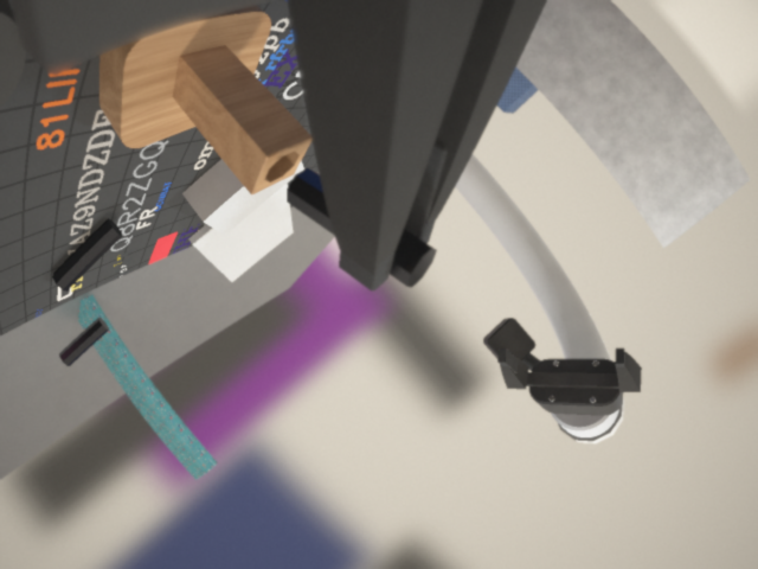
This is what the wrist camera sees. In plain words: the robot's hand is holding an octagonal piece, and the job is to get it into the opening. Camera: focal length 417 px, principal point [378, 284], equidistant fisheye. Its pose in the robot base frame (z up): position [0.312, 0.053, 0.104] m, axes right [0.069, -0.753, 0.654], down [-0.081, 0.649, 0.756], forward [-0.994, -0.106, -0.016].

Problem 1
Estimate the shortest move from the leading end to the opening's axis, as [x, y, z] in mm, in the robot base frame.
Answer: [-1.5, 0.2, 0.0]
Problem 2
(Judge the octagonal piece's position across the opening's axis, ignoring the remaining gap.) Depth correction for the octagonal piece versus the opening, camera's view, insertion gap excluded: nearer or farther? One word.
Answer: farther
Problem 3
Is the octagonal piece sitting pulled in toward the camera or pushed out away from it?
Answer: Pulled in toward the camera, 1.4 mm.
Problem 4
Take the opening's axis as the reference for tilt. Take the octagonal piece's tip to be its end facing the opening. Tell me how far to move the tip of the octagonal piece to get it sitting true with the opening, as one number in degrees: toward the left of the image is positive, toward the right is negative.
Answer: -13°
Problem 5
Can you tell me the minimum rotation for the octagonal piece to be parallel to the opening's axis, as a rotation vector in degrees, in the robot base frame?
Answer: [-11, -19, 0]
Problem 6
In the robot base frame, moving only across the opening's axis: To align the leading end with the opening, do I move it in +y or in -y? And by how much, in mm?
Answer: 0.2 mm +y
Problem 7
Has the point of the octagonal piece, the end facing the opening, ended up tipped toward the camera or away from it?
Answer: Away from it
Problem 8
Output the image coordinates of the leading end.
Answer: [301, 186]
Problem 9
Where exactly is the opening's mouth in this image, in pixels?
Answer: [282, 167]
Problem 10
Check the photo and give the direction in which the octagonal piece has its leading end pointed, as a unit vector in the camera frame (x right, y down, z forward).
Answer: [-0.77, -0.56, 0.31]
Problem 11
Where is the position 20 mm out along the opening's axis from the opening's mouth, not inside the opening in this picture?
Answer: [329, 222]
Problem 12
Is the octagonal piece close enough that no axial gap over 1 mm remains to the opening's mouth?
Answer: no
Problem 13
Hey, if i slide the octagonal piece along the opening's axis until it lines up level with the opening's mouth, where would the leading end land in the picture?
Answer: [281, 164]
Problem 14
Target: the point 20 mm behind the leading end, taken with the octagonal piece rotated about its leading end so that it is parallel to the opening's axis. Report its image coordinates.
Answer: [351, 244]
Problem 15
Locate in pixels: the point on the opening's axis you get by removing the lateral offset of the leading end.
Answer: [301, 189]
